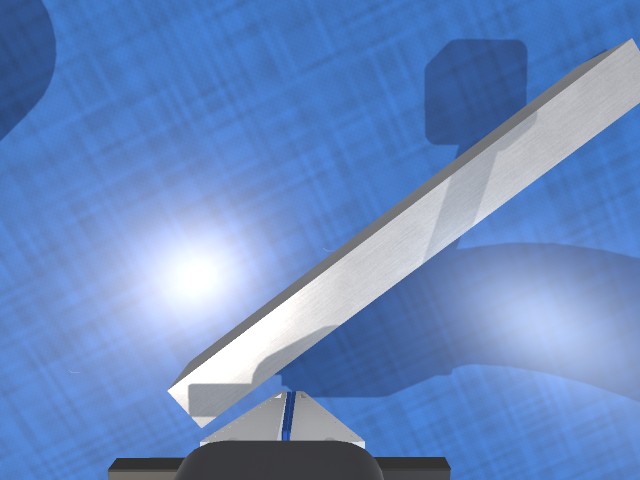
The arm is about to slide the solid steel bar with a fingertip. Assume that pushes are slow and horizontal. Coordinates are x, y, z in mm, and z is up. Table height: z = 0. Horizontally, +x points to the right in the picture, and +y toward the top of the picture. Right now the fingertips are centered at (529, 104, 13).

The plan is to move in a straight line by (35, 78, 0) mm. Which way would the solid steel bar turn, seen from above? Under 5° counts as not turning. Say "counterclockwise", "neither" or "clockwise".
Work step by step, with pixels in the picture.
The push goes from (291, 397) to (359, 251).
In the picture, it goes mostly up.
The center of mass is at (395, 241).
The push's line passes left of the center of mass.
Pushing up, left of the center of mass, turns it clockwise.
Answer: clockwise
